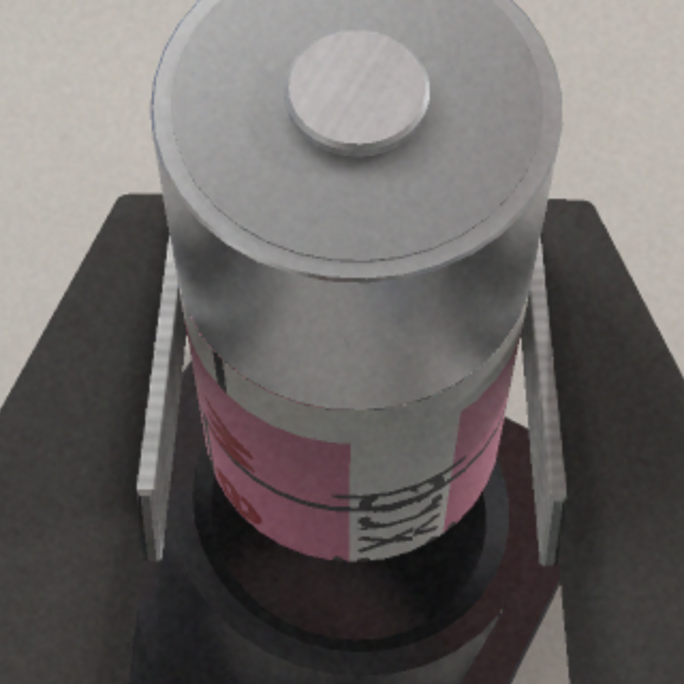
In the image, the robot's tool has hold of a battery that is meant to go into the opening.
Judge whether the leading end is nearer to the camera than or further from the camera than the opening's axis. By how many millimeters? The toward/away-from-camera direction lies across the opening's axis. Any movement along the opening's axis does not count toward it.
Further, 0.7 mm
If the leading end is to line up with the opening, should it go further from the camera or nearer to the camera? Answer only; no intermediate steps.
Nearer
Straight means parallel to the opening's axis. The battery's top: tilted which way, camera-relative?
Toward the camera.
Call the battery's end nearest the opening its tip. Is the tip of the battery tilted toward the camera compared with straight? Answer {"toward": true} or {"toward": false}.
{"toward": false}
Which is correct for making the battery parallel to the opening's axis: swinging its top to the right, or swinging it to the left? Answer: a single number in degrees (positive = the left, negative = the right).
-6
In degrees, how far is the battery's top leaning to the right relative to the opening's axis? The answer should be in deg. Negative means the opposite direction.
-6
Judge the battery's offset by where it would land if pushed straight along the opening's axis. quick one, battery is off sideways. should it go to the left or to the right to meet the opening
to the right
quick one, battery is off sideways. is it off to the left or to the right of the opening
to the left
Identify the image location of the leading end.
[352, 423]
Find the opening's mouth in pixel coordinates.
[352, 499]
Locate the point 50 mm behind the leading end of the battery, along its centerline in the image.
[357, 98]
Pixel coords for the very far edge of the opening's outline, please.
[389, 383]
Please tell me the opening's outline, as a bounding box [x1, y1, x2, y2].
[213, 377, 490, 631]
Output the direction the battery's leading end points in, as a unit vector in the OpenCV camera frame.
[-0.01, 0.46, 0.89]
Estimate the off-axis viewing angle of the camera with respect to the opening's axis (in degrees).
26°
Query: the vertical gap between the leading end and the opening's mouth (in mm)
13.0 mm
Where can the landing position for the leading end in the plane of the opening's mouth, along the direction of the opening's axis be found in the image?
[333, 486]
